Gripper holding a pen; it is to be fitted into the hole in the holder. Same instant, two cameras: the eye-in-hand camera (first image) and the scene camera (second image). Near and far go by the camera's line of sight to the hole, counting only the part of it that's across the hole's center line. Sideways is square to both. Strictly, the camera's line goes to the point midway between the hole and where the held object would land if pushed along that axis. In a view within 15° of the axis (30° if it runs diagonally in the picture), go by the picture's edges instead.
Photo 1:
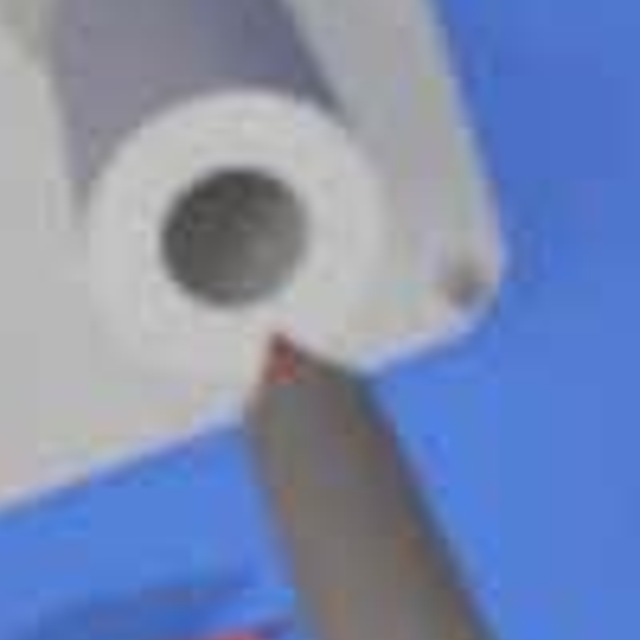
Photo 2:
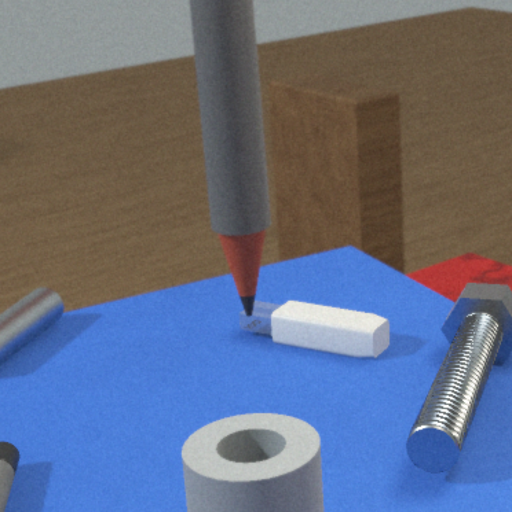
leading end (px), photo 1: [275, 336]
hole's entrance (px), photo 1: [234, 238]
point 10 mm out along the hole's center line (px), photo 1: [248, 281]
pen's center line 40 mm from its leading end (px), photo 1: [373, 576]
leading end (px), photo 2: [249, 315]
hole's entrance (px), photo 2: [251, 445]
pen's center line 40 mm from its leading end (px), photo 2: [229, 91]
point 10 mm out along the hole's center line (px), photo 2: [247, 395]
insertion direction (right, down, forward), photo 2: [0.03, 0.95, 0.32]
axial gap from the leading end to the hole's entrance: 2.59 cm
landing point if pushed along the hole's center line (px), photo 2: [259, 446]
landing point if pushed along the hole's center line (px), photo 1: [235, 220]

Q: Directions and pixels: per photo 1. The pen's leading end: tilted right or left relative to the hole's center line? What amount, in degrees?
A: left, 1 degree

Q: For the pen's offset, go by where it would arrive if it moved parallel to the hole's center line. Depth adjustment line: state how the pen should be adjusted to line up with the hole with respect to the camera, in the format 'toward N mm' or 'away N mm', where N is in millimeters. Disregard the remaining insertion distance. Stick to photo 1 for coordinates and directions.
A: away 1.5 mm
